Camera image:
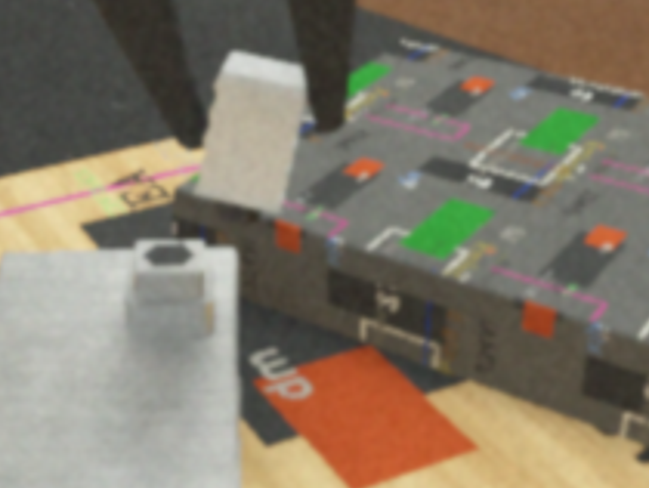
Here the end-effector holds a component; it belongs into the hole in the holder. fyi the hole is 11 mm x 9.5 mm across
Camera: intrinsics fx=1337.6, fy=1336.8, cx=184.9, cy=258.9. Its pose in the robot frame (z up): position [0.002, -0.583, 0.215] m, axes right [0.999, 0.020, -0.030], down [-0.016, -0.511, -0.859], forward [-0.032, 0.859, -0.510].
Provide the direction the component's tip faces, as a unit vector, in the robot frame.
[-0.21, -0.13, -0.97]
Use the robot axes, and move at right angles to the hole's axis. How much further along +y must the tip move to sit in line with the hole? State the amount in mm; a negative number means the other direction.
0.5
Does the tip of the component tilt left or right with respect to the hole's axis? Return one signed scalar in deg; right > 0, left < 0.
-12
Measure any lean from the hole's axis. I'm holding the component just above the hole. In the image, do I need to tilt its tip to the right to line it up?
Yes
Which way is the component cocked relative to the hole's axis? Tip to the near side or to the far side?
Near side
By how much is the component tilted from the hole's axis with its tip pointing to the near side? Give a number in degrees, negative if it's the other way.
7
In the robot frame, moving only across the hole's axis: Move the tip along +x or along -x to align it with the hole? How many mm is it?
-x, 13.5 mm
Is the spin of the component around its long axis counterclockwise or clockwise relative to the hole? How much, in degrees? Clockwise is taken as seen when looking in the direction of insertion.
Unclear from this view: somewhere between 24° clockwise and 6° counterclockwise. I'd look again from closer, or from another side.
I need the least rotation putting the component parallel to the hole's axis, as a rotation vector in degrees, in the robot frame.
[7, -12, 0]
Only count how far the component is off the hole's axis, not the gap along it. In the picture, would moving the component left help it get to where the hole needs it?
Yes
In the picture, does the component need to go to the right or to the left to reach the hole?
It needs to go to the left.
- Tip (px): x=235, y=216
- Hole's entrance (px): x=168, y=255
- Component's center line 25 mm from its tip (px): x=261, y=94
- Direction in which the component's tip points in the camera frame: [-0.18, 0.90, 0.39]
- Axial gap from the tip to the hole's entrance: 9.0 mm
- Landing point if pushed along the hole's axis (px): x=236, y=255
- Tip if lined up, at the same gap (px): x=167, y=215
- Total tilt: 14°
